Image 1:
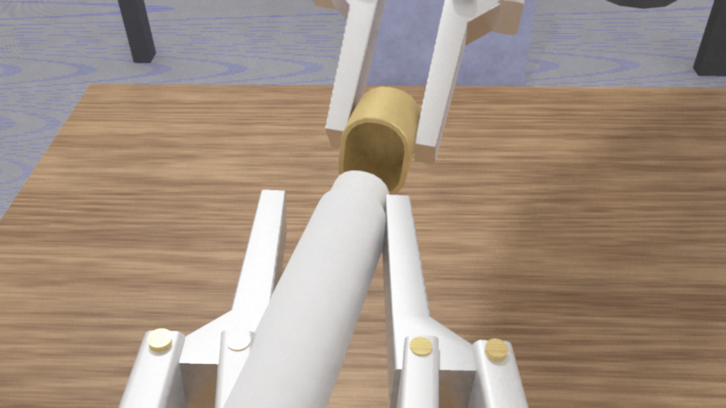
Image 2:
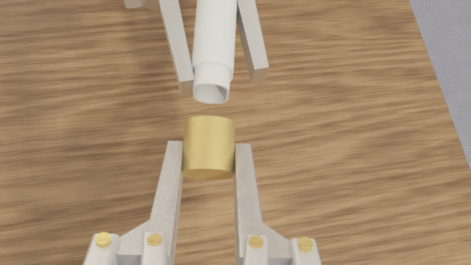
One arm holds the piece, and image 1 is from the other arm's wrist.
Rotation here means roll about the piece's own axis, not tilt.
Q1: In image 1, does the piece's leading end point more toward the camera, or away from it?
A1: toward

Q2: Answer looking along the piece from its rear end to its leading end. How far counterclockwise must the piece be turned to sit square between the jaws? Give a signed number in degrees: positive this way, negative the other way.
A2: -2

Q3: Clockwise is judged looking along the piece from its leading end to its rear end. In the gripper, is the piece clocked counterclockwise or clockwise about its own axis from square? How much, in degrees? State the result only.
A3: 2° clockwise
